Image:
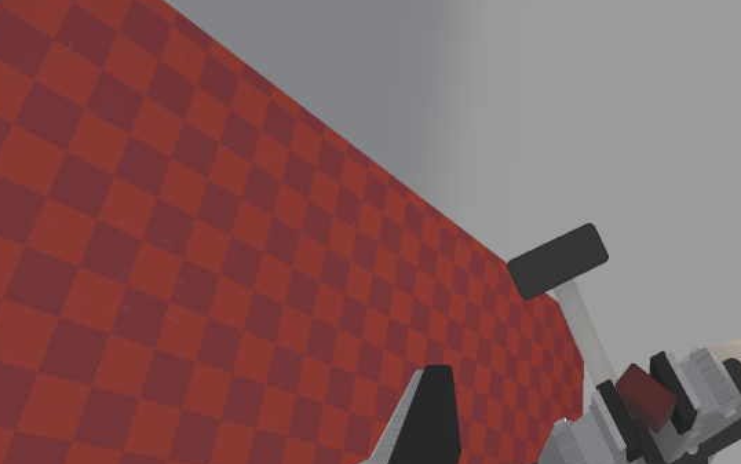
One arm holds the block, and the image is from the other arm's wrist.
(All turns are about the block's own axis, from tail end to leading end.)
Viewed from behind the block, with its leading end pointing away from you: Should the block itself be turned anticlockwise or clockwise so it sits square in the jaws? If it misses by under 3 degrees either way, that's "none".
Anticlockwise
